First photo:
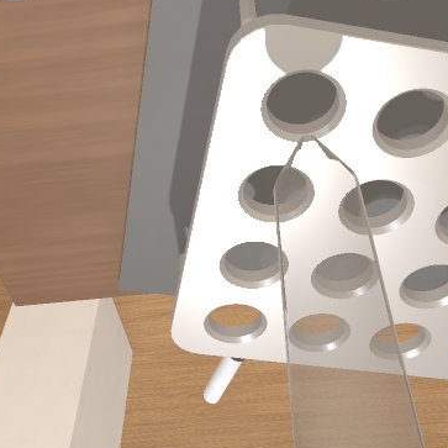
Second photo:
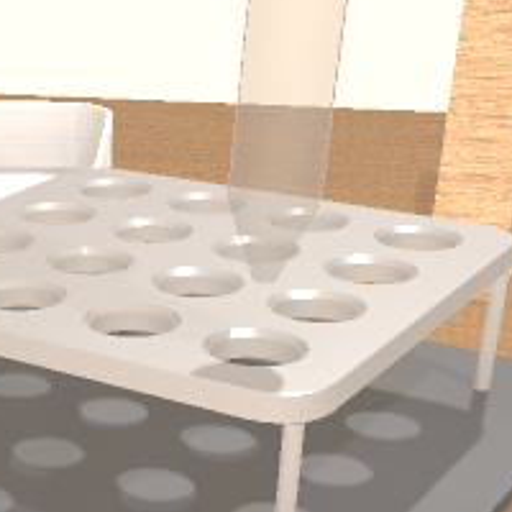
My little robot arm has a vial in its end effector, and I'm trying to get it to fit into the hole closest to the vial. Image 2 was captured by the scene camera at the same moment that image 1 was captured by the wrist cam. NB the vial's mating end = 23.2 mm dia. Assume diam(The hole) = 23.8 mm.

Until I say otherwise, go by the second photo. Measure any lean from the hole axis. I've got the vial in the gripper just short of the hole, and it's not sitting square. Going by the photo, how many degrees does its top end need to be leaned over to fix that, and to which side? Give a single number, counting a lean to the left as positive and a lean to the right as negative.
2°
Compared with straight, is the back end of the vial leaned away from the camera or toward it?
Away from the camera
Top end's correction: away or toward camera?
toward
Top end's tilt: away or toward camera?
away
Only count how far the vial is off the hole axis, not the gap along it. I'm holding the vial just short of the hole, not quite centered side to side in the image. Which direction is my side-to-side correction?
Leftward.
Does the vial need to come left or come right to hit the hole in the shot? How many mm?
Left, 0.9 mm
